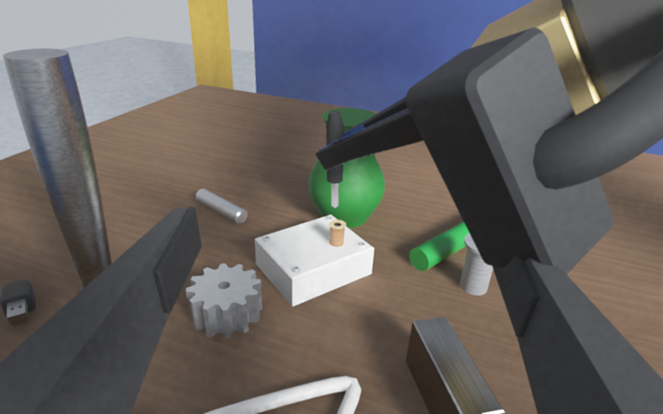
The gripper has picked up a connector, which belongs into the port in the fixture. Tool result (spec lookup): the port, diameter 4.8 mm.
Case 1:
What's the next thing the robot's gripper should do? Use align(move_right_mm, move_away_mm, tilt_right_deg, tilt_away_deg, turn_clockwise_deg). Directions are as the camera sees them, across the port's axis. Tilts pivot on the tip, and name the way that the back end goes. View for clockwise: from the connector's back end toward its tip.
align(2.1, 1.6, 2, 4, 0)
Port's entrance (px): (337, 224)
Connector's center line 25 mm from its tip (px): (334, 168)
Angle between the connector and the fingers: 56°
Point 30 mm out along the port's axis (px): (339, 180)
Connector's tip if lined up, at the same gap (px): (338, 204)
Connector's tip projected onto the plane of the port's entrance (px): (333, 225)
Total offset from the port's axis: 2.6 mm
